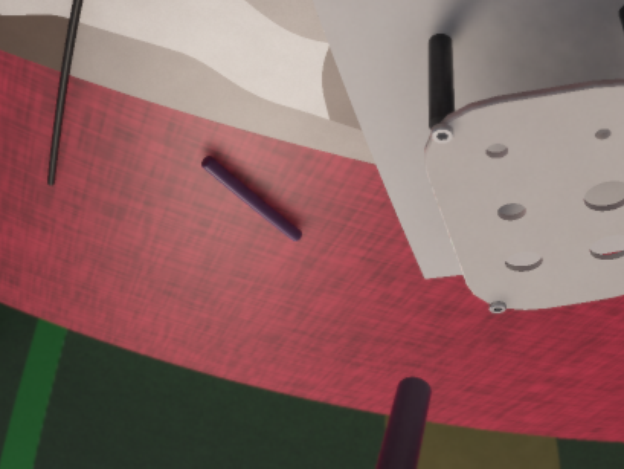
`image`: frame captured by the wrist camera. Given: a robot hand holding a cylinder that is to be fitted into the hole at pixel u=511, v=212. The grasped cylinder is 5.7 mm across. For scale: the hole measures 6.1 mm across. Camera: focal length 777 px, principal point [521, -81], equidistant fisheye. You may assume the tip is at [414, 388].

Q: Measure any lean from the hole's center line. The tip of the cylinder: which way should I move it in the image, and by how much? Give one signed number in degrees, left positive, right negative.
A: 5.2°
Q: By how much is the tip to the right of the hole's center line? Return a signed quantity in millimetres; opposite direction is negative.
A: -19.7
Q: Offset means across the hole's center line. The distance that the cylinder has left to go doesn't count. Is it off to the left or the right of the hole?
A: left
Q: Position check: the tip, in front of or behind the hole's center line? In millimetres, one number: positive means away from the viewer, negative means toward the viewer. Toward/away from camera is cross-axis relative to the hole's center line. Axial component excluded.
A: -7.3
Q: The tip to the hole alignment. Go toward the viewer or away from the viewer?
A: away
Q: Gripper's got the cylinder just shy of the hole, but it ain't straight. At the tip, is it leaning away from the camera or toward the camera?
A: Away
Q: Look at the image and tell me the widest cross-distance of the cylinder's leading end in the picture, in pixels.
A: 29 px
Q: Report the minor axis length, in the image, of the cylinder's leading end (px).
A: 22 px
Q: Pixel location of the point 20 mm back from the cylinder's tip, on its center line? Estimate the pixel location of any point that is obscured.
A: [397, 462]
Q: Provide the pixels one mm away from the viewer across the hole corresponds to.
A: 2.8
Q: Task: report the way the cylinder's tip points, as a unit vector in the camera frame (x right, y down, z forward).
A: [0.00, 0.00, 1.00]
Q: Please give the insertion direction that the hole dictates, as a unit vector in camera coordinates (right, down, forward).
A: [-0.09, -0.53, 0.84]
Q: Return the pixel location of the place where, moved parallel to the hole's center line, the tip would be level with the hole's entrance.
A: [413, 194]
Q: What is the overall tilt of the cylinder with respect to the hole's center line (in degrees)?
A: 32.8°
